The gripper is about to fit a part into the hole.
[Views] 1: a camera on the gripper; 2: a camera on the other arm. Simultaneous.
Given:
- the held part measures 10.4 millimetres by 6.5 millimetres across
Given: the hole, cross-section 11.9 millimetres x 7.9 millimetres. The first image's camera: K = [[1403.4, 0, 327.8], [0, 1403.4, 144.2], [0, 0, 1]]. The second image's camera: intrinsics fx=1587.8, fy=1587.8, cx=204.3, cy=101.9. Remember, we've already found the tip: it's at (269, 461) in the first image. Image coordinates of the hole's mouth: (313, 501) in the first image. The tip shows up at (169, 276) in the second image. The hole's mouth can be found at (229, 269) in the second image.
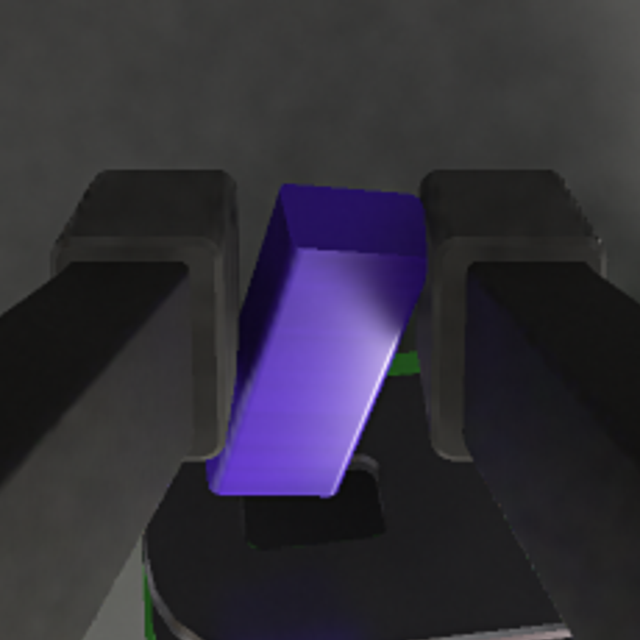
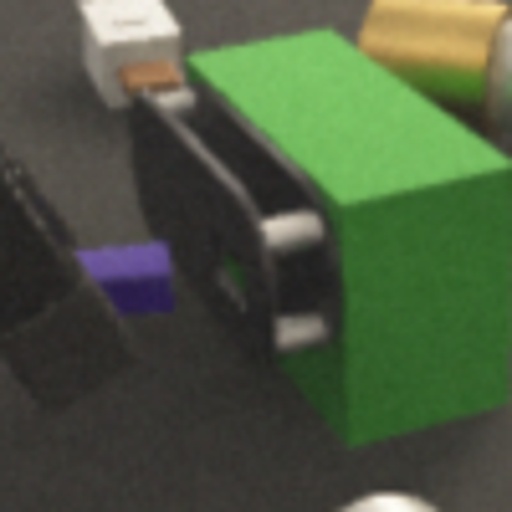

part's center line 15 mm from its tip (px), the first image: (317, 331)
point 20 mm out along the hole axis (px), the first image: (311, 344)
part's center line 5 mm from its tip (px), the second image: (135, 280)
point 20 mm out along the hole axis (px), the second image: (102, 299)
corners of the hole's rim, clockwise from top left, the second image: (214, 229), (243, 263), (245, 311), (216, 275)
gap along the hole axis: 10.7 mm
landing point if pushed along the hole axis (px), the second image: (238, 260)
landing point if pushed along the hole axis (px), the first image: (272, 540)
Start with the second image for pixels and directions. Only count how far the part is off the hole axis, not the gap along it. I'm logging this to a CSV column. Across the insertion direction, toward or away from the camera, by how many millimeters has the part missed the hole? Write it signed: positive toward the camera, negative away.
5.1
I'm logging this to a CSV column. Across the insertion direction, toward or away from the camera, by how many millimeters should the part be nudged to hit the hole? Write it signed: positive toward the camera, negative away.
-5.1
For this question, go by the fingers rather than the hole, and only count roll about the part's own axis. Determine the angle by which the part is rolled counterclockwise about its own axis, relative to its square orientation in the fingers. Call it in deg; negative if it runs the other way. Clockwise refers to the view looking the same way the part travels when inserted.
11
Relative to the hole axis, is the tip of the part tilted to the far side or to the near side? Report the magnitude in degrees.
near side, 13°
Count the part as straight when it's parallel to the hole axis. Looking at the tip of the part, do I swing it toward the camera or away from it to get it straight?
Away
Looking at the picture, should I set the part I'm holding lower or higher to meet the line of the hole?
lower
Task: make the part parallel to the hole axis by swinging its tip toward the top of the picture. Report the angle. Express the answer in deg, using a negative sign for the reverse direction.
7
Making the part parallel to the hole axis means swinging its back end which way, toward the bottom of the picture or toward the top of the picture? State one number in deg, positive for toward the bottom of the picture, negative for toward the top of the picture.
7
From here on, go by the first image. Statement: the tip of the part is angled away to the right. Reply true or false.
false
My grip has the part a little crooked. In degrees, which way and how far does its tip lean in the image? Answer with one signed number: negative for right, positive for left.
15°
